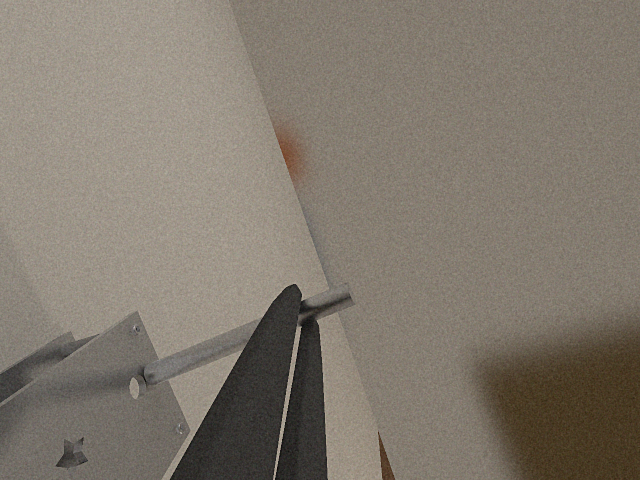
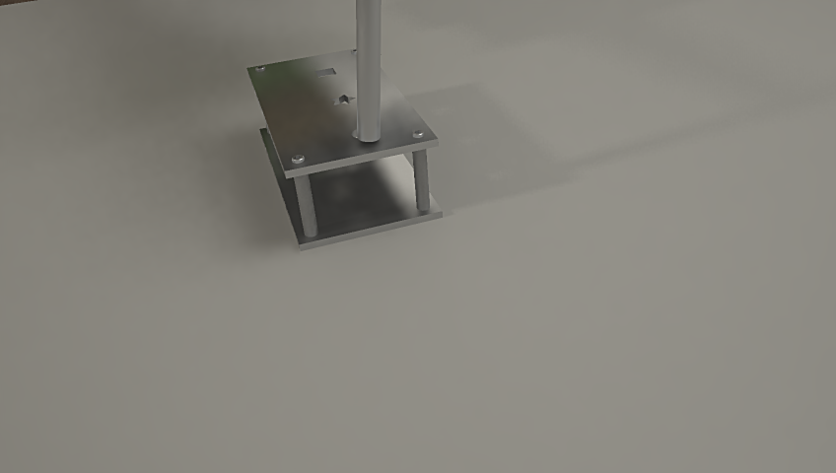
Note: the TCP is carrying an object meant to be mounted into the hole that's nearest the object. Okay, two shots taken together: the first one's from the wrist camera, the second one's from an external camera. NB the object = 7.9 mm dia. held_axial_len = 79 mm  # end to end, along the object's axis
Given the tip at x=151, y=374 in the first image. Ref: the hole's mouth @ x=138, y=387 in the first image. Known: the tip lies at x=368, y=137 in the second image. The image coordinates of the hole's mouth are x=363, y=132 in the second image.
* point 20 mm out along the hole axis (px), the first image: x=189, y=373
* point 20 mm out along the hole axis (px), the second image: x=356, y=79
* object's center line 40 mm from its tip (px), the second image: x=368, y=20
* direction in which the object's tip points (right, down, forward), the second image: [-0.04, 0.85, 0.53]
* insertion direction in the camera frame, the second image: [0.07, 0.82, 0.57]
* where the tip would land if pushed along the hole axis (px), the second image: x=368, y=141
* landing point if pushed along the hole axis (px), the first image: x=148, y=375
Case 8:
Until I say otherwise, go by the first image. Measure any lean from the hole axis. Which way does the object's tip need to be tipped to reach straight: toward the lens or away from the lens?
Toward the lens, by 3.1°.
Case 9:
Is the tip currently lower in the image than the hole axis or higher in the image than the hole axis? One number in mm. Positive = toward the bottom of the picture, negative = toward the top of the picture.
-3
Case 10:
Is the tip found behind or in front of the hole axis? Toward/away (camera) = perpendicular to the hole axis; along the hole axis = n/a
behind
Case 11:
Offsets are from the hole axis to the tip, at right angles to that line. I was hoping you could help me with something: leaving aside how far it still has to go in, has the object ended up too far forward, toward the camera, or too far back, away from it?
back
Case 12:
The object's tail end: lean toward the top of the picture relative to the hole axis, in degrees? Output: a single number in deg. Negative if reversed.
5.7
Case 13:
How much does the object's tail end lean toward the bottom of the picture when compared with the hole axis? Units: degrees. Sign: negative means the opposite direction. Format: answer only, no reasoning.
-5.7
